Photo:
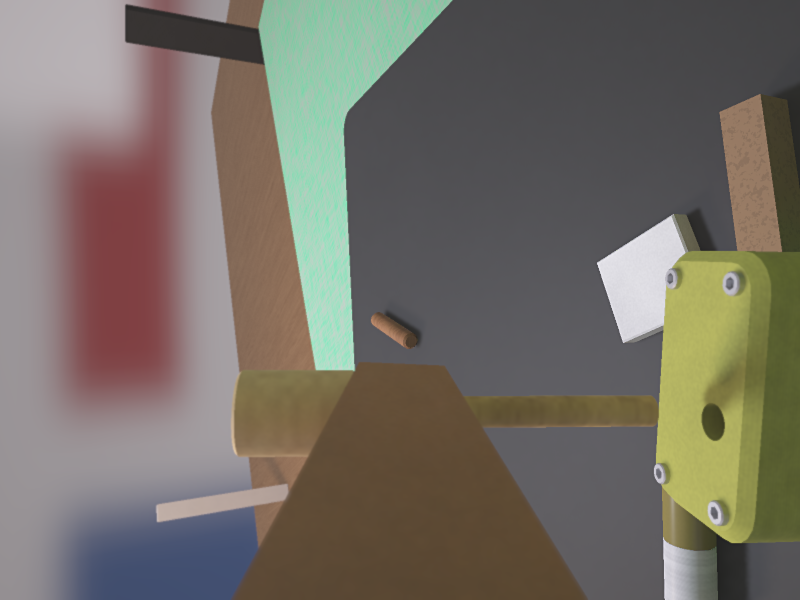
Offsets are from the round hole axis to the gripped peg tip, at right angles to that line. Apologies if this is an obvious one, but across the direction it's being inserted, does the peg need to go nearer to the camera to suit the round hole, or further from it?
nearer
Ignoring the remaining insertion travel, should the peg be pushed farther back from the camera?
No.
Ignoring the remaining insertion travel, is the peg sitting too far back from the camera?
Yes.
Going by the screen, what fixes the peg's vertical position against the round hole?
Bring it lower
